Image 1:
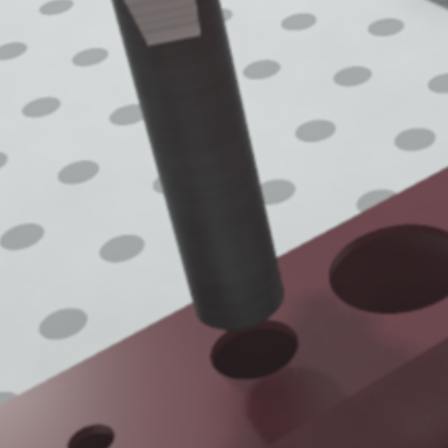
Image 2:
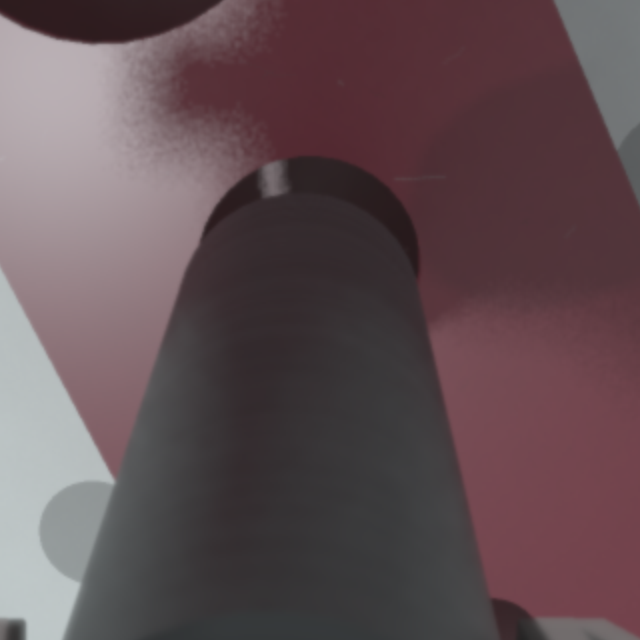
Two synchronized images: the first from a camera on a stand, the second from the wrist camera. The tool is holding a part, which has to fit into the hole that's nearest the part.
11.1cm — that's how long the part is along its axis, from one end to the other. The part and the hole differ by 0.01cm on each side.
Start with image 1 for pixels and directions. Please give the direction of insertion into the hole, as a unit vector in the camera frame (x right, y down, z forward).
[0.10, 0.82, 0.56]
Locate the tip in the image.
(240, 305)
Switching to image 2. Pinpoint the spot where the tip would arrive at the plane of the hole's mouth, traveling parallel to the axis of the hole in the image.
(299, 275)
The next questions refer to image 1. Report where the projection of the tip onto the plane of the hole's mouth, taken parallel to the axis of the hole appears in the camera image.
(251, 347)
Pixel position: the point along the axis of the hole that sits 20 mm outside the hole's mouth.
(241, 295)
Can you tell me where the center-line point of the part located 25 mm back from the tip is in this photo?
(223, 235)
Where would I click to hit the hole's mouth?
(254, 349)
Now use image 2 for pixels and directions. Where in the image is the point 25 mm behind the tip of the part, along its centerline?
(294, 373)
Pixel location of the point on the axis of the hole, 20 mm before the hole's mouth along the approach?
(306, 310)
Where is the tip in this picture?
(298, 309)
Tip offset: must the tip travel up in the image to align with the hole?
Yes
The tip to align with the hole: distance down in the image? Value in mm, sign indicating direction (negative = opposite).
-1
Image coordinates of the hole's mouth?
(307, 268)
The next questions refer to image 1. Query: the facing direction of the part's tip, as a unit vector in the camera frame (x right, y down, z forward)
[0.10, 0.82, 0.56]
